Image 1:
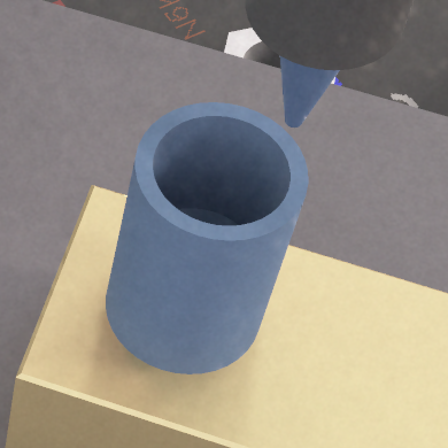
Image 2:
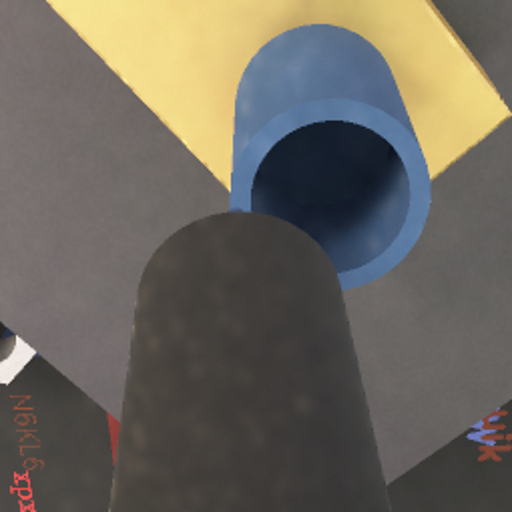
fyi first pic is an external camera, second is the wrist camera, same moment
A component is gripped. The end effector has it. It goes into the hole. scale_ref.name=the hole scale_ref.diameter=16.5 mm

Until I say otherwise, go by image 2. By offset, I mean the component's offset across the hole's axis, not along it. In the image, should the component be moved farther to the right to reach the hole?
Yes

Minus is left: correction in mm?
9.7 mm

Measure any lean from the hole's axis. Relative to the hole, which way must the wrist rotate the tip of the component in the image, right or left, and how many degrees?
Right, 2 degrees
